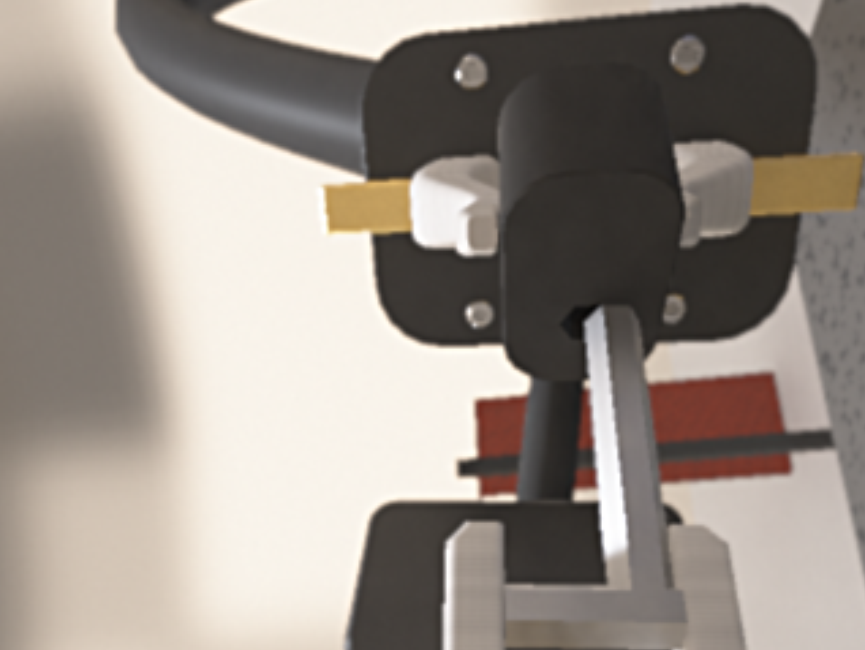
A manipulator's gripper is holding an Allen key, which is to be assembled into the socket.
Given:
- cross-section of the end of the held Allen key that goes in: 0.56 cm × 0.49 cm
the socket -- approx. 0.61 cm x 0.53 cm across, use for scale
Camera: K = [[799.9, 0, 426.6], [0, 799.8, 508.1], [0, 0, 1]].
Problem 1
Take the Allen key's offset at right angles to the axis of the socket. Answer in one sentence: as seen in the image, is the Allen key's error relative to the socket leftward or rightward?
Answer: Its error is rightward.
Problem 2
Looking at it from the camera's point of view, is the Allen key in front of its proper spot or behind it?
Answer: front
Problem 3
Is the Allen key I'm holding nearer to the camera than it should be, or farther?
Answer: It's nearer than it should be.
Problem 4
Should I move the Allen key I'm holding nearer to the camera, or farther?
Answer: I should move it farther.
